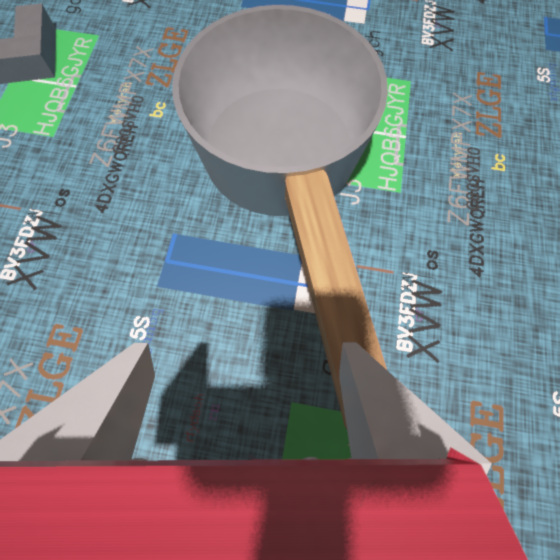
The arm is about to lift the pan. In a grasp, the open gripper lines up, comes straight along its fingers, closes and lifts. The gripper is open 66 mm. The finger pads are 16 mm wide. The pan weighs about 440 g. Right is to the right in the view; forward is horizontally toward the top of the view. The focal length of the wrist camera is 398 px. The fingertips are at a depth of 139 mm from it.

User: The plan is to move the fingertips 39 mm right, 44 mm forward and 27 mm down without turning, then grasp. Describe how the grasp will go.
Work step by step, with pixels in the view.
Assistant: Open fingertips: (266, 268) and (411, 268)
Their height above the table: 61 mm
Way in: clear.
Between the pads: nothing. They close 2 mm to the side of it.
Answer: The fingers miss it, and close on air.
